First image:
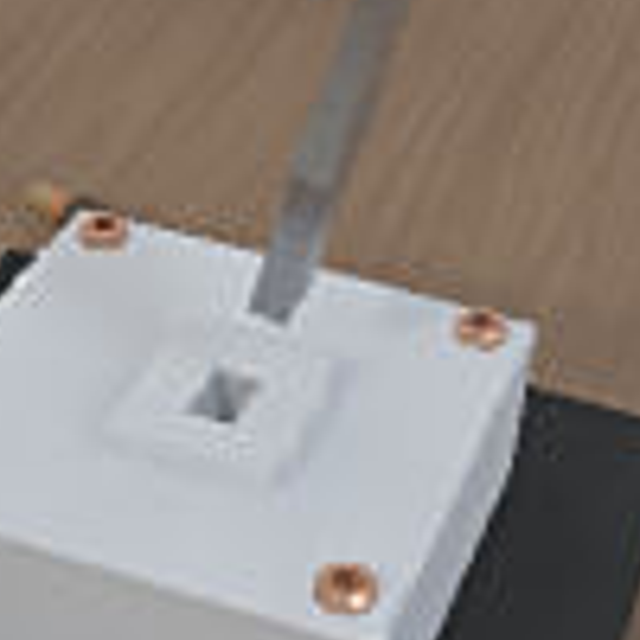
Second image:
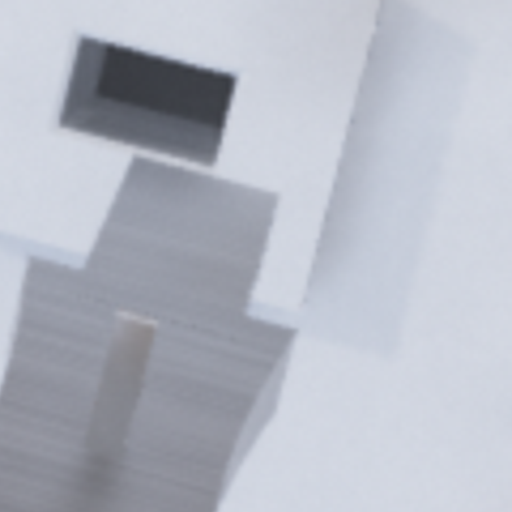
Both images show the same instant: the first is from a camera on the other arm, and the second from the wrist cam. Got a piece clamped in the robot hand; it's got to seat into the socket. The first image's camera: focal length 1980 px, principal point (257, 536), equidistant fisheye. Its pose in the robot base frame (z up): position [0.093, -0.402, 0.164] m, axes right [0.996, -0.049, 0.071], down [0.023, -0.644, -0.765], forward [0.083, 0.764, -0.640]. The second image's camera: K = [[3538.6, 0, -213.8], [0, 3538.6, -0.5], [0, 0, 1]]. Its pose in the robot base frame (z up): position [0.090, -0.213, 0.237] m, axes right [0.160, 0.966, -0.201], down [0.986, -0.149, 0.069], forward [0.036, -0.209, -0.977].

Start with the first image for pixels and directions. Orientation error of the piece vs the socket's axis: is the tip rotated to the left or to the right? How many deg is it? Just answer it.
11° left
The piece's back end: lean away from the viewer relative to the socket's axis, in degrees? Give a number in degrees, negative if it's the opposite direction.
-3
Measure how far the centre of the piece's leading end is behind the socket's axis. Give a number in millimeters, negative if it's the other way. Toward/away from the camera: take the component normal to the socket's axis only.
3.4
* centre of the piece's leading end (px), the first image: (278, 301)
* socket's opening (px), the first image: (224, 393)
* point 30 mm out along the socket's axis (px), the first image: (243, 139)
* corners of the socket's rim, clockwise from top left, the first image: (216, 364), (262, 377), (232, 423), (184, 409)
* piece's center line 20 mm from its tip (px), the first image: (333, 141)
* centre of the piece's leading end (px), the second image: (198, 208)
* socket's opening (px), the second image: (146, 102)
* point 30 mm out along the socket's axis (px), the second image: (80, 164)
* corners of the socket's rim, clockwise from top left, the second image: (79, 35), (238, 76), (214, 169), (56, 127)
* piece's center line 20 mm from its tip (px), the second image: (147, 345)
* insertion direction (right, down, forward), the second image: [0.20, -0.07, 0.98]
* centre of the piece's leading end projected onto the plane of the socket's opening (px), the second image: (213, 186)
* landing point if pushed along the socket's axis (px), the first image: (271, 378)
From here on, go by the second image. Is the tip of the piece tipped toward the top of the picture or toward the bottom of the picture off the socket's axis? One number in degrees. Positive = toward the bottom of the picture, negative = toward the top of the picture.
-11
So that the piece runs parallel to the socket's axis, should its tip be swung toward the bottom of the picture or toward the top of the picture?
down
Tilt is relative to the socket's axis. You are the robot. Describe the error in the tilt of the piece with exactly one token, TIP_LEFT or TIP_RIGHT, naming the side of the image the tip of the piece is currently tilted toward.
TIP_RIGHT
